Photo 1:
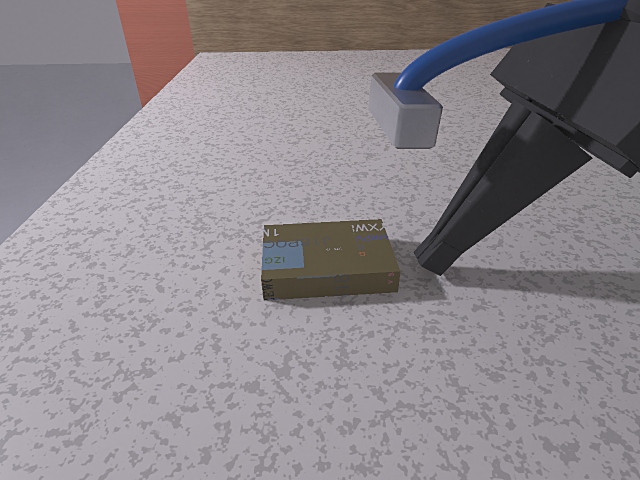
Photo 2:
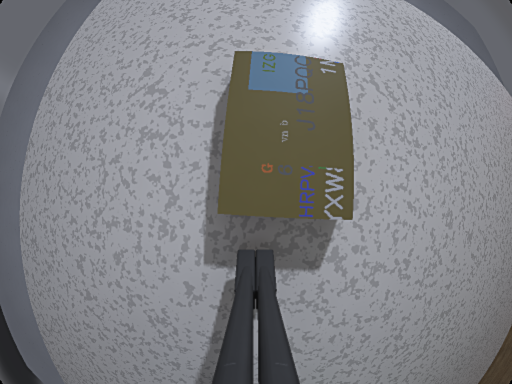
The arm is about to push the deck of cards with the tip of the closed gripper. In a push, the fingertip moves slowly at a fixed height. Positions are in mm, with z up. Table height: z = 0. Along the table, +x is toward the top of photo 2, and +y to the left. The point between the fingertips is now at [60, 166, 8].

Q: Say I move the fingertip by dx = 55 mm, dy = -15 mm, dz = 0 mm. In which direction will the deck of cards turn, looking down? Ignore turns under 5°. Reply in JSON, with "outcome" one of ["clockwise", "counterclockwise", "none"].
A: {"outcome": "none"}

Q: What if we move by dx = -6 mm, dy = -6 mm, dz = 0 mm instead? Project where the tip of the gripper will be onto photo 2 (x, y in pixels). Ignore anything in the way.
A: [266, 272]

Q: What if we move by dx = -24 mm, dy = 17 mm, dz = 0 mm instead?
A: [224, 300]

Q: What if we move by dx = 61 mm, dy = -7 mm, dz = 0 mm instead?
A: [268, 144]
